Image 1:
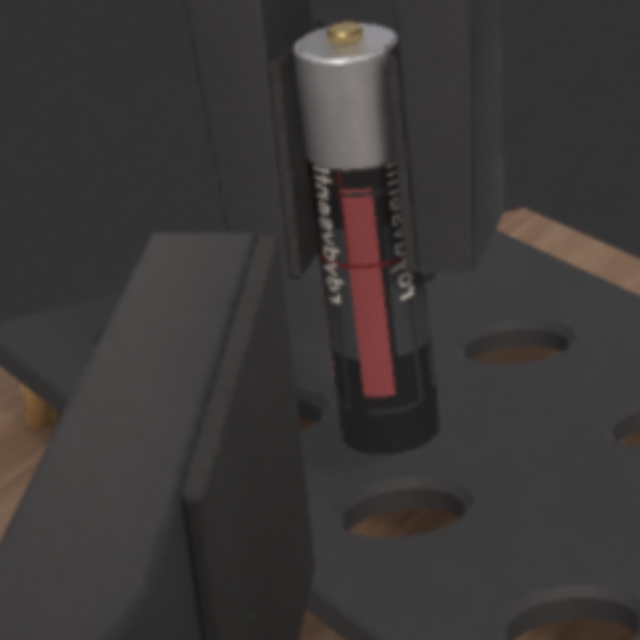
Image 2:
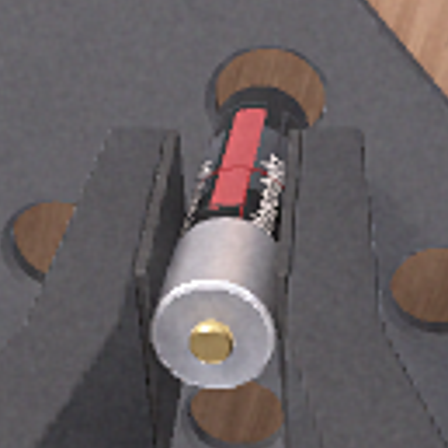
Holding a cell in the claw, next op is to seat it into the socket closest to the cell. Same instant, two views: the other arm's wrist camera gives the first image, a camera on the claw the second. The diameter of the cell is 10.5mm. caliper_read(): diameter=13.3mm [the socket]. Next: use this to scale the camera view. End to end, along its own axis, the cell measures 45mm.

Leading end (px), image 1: (391, 433)
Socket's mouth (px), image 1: (403, 506)
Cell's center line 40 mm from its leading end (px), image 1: (350, 78)
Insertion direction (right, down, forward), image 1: [0.07, 0.95, 0.32]
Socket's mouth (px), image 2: (269, 103)
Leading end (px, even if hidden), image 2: (262, 128)
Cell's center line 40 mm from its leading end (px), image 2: (218, 313)
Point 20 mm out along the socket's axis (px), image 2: (254, 191)
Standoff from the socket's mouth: 9 mm
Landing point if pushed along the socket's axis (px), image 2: (269, 89)
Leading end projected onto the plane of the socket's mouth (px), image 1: (399, 513)
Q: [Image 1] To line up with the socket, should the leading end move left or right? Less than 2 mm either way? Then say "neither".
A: neither
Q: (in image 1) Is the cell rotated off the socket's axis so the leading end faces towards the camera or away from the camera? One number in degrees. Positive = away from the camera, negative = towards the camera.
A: 5
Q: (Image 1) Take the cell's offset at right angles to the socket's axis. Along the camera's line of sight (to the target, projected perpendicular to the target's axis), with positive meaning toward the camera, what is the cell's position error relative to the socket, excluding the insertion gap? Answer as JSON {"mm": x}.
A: {"mm": 2}
